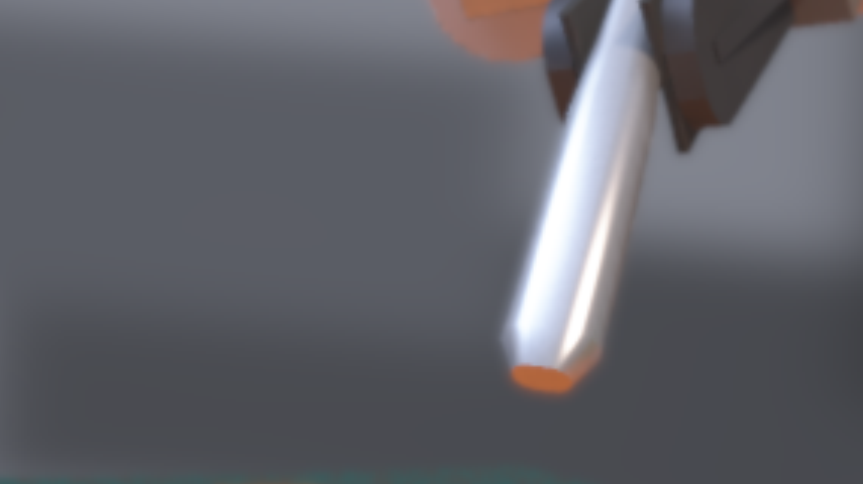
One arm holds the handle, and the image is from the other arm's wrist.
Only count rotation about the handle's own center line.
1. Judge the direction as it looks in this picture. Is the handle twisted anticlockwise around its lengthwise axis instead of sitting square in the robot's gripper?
No

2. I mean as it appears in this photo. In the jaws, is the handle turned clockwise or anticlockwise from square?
Clockwise

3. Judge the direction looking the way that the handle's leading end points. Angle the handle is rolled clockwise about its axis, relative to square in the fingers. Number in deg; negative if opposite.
-13

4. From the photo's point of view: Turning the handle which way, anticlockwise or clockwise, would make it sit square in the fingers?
Anticlockwise
